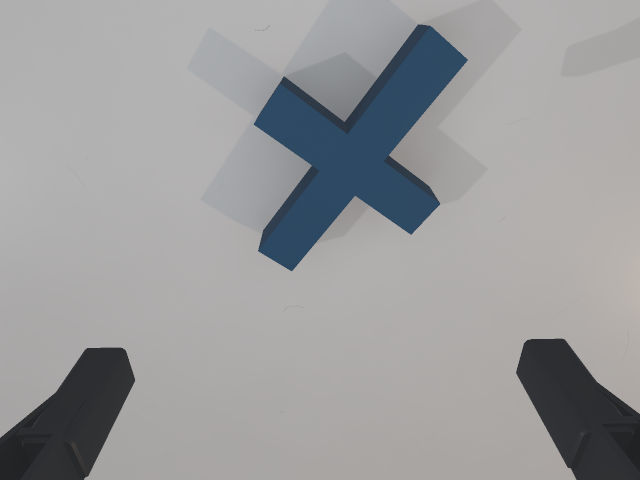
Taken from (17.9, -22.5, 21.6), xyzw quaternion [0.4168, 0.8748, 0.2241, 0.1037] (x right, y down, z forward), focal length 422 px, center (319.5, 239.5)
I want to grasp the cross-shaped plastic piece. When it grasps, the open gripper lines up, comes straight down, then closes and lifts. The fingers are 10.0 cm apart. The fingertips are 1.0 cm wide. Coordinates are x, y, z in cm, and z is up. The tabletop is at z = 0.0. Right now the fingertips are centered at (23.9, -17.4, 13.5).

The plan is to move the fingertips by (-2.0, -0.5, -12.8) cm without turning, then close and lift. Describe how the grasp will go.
It's held firmly, and lifts cleanly.

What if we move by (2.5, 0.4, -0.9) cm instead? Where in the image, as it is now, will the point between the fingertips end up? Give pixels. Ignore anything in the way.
(281, 392)
